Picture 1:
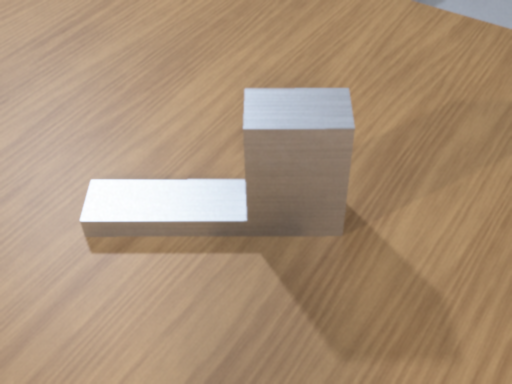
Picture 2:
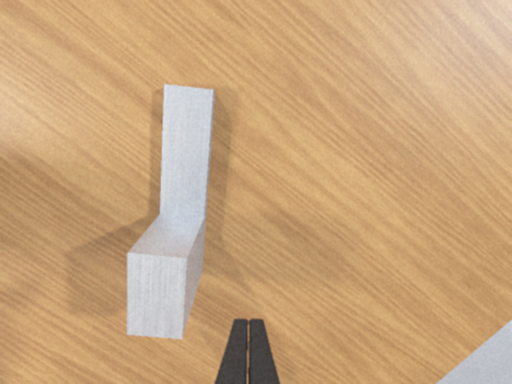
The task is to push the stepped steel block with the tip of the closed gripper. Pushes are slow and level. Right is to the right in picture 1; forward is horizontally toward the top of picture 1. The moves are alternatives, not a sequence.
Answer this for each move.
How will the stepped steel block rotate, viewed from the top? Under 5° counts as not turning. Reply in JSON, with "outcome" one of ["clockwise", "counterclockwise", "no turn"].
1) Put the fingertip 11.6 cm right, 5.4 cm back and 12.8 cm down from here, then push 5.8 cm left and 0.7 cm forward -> {"outcome": "no turn"}
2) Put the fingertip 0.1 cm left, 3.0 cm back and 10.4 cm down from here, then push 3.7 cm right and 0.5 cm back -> {"outcome": "clockwise"}
